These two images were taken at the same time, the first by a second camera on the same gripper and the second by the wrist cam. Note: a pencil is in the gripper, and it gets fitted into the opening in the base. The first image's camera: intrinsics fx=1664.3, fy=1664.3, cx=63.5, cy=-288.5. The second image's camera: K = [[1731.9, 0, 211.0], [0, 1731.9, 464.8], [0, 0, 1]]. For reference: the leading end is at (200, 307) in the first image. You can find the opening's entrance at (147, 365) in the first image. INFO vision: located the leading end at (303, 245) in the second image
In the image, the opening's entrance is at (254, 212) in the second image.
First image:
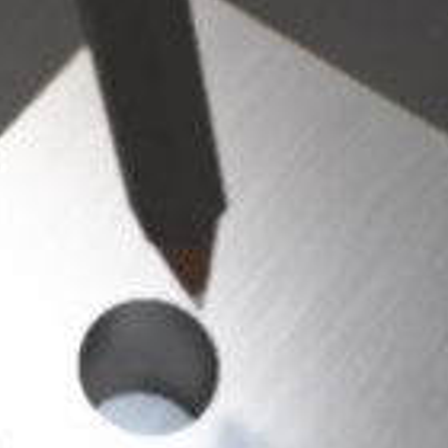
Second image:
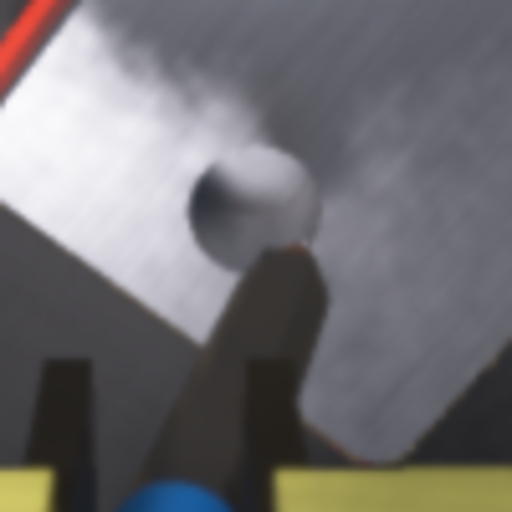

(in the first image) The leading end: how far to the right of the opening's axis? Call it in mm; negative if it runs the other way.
+5.0

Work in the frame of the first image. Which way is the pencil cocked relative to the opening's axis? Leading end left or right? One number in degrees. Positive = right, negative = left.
+10

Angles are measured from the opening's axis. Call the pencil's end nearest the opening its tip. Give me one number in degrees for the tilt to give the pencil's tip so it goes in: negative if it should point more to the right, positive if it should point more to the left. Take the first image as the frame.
+10°

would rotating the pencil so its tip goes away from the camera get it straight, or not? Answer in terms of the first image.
yes

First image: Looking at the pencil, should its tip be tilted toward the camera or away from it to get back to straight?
away

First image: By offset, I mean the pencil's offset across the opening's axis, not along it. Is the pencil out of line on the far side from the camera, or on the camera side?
On the far side from the camera, 0.9 mm.
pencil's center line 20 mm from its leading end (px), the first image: (175, 196)
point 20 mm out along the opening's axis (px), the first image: (155, 274)
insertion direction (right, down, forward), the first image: [0.00, 0.73, 0.68]
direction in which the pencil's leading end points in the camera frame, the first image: [0.17, 0.76, 0.62]
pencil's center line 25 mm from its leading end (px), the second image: (275, 310)
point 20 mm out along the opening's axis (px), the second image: (261, 268)
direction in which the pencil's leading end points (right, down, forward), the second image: [0.16, -0.38, 0.91]
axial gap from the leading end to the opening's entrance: 12.8 mm
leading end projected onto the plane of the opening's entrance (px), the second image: (296, 211)
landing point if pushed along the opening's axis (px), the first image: (193, 364)

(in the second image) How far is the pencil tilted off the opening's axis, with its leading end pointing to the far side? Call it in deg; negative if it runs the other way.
+5

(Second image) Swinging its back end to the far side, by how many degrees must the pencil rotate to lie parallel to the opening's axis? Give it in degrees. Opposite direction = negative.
+5

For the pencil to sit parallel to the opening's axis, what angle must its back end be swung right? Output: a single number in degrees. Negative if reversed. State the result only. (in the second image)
+9

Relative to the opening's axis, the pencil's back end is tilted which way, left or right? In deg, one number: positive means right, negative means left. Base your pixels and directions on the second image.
-9
